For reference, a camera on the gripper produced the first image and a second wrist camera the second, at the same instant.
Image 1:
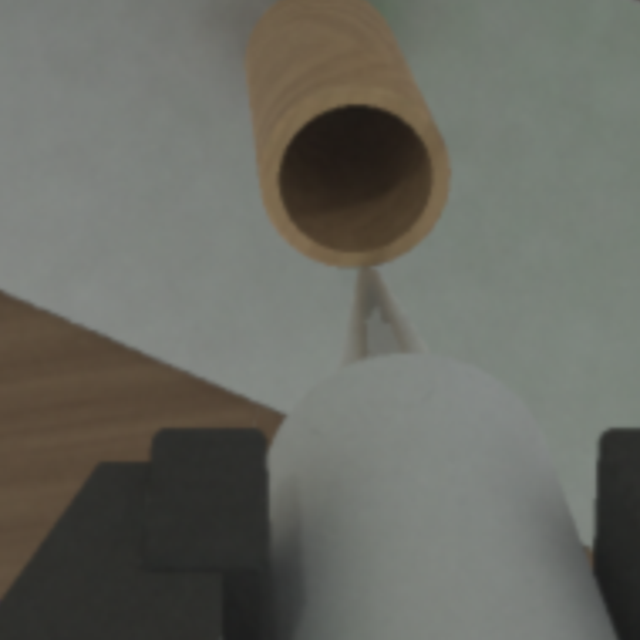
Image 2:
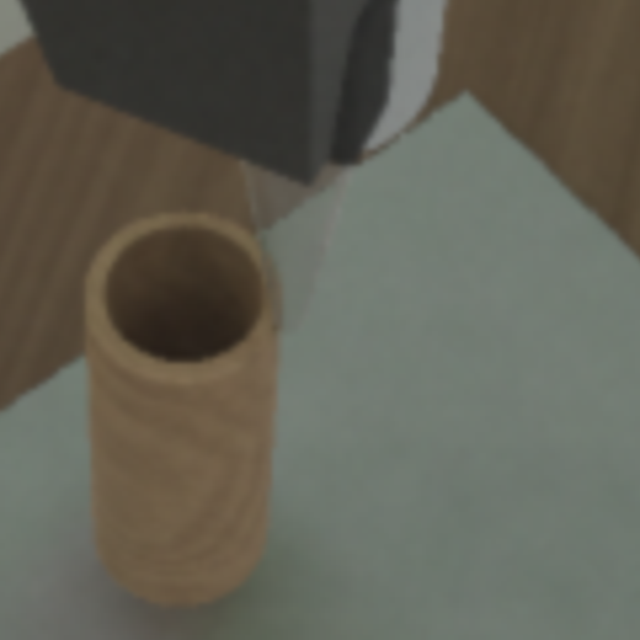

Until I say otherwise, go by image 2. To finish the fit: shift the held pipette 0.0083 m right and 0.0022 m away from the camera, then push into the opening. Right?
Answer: No. That move goes the wrong way. Move the held pipette 0.0083 m left and 0.0022 m away from the camera. Then guide it straight in.
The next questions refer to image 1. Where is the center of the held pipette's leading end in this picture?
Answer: [368, 279]
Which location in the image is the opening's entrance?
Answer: [355, 179]
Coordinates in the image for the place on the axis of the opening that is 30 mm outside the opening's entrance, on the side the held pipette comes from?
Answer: [395, 316]
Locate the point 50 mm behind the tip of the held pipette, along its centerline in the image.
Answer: [427, 593]
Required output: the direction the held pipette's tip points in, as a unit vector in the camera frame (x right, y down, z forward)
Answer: [0.00, -0.21, 0.98]
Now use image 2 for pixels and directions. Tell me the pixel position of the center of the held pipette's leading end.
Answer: [289, 321]
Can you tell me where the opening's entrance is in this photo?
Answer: [184, 293]
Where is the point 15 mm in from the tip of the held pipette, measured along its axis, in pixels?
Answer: [294, 221]
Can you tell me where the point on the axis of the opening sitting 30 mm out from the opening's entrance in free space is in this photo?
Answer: [187, 69]
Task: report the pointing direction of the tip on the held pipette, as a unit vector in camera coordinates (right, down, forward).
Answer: [-0.04, 0.57, 0.82]
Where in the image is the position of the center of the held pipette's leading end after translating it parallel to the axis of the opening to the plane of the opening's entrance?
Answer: [289, 322]
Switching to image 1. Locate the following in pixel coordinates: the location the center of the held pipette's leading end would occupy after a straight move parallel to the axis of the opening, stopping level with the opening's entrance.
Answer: [368, 278]
